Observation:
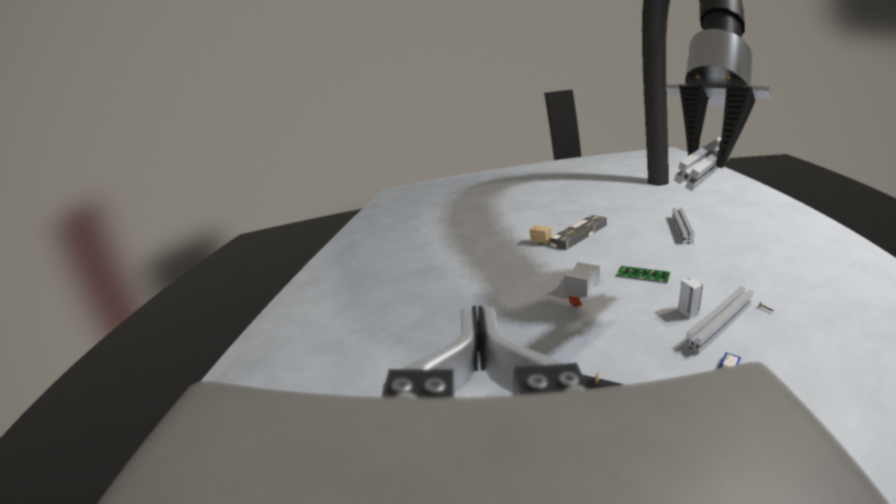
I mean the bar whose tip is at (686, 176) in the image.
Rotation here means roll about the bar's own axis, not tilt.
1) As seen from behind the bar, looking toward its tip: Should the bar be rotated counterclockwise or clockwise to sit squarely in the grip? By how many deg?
22.9 degrees clockwise
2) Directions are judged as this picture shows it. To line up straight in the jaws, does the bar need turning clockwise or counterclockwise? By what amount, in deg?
22.9 degrees counterclockwise
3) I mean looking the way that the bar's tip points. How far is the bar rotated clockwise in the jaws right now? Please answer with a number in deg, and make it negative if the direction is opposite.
-22.9
